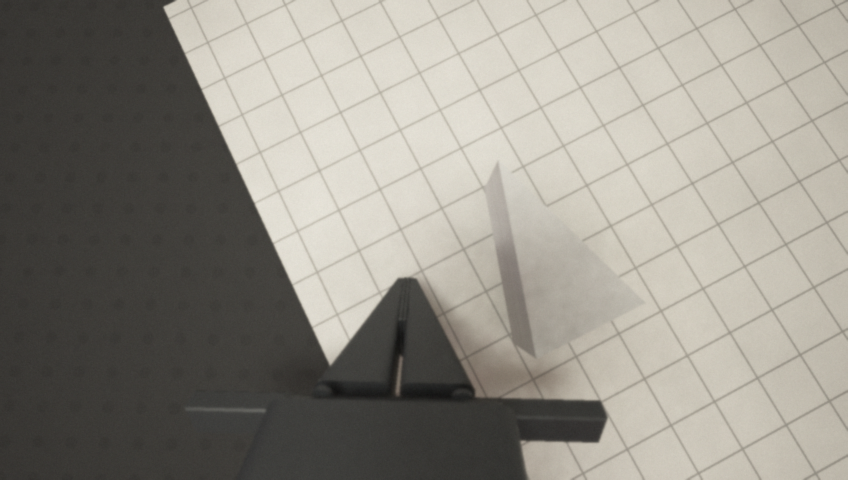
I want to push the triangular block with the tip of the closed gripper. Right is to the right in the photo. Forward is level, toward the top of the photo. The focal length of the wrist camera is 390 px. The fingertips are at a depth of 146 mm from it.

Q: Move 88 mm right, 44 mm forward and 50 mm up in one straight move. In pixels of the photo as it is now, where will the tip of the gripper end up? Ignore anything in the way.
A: [737, 126]

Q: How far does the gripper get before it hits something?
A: About 34 mm
